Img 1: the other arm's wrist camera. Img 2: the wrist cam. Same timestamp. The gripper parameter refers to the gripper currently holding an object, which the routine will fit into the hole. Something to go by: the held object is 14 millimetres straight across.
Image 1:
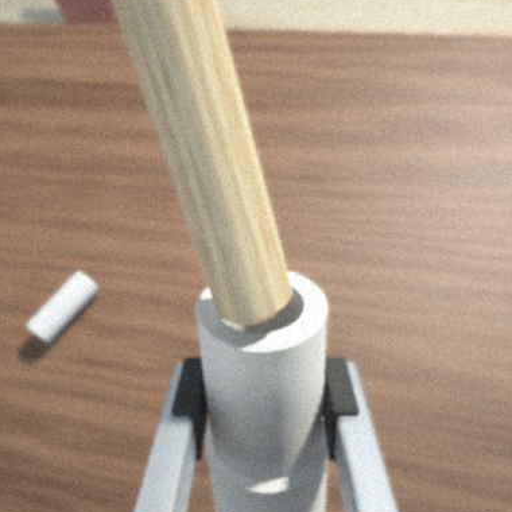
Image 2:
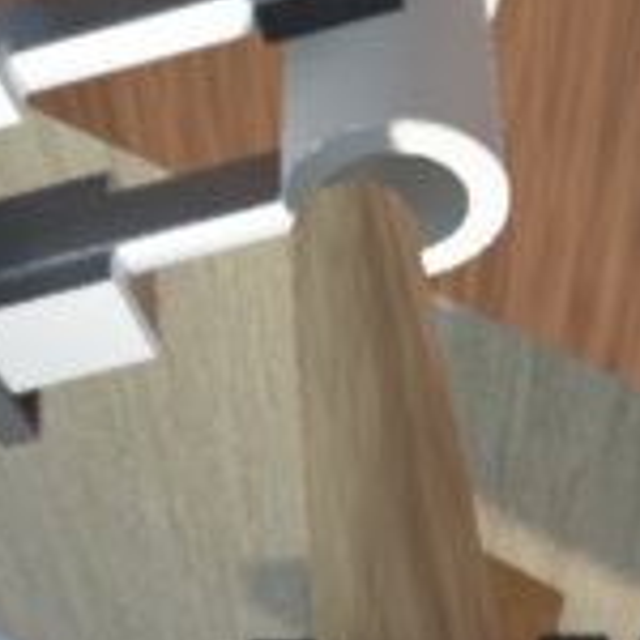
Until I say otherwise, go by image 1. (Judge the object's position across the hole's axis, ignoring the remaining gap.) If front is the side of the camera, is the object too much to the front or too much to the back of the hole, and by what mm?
Too much to the front, 4.7 mm.

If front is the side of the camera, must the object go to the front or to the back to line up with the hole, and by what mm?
To the back, 4.7 mm.
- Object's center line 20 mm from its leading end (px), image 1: (225, 205)

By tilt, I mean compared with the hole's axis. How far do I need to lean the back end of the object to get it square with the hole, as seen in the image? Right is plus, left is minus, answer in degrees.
12°

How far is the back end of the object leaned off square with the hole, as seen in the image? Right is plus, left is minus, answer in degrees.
-12°
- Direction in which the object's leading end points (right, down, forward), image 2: [-0.10, -0.57, 0.82]
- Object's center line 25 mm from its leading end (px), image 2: (371, 374)
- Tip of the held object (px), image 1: (256, 308)
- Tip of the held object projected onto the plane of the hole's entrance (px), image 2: (351, 208)
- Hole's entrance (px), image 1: (260, 303)
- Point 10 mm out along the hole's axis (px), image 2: (397, 275)
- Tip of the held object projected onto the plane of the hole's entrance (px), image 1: (257, 319)
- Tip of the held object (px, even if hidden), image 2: (351, 226)
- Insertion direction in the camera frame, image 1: [0.04, 0.88, 0.47]
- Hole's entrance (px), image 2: (394, 205)

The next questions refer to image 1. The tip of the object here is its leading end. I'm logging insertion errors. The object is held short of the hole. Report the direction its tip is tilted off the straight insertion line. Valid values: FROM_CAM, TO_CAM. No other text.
TO_CAM

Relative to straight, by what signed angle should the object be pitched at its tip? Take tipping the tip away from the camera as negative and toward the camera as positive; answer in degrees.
-7°
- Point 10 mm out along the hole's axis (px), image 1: (259, 259)

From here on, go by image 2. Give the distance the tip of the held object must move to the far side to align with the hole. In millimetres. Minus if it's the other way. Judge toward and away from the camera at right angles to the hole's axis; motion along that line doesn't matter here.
-0.3
